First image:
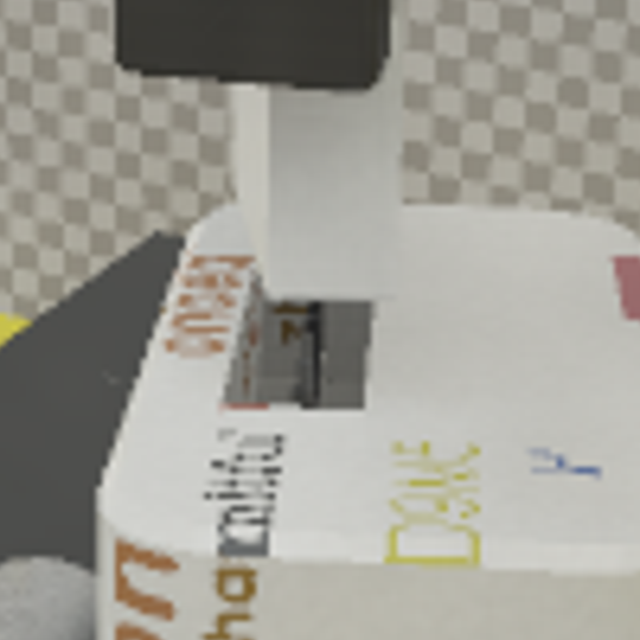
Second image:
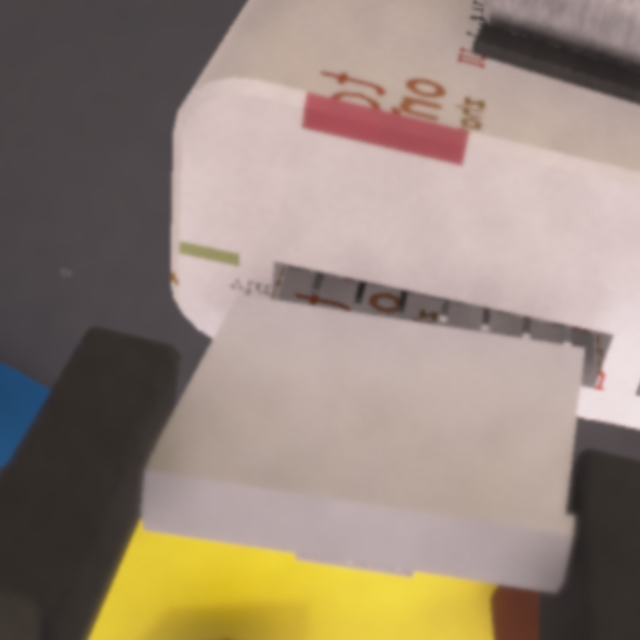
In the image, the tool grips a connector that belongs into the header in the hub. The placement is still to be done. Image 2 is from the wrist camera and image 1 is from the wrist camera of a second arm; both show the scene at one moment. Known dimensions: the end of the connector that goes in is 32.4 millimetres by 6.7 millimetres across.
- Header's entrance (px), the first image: (308, 312)
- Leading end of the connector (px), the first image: (307, 239)
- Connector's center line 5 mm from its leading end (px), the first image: (309, 151)
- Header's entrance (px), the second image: (441, 328)
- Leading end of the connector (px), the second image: (411, 347)
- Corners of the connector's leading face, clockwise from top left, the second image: (238, 292), (585, 346), (575, 399), (244, 348)
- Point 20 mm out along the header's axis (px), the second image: (418, 472)
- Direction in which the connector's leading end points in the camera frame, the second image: [0.09, -0.66, 0.74]
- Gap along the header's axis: 4 mm
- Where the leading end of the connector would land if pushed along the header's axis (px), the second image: (415, 324)
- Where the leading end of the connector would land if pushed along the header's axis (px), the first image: (305, 299)
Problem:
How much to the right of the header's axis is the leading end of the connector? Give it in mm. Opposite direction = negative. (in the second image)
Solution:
-3
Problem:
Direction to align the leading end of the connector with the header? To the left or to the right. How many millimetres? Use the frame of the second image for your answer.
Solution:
Right, 3 mm
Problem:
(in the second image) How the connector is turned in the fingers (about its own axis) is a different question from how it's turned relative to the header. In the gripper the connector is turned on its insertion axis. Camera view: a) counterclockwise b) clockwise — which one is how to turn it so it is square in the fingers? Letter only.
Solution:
b
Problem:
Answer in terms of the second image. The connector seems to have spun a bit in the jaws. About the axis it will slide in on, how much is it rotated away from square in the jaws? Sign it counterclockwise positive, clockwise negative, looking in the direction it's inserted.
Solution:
11°
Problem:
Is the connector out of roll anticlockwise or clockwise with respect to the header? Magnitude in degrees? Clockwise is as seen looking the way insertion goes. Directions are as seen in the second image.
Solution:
Anticlockwise, 7°
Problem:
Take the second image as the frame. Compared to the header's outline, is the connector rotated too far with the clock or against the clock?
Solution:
against
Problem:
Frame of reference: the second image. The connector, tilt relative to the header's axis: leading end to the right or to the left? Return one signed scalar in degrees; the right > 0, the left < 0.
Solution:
4
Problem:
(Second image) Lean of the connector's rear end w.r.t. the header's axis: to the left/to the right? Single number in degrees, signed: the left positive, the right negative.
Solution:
4
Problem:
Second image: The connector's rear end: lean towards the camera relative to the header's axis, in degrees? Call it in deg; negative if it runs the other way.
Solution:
-1
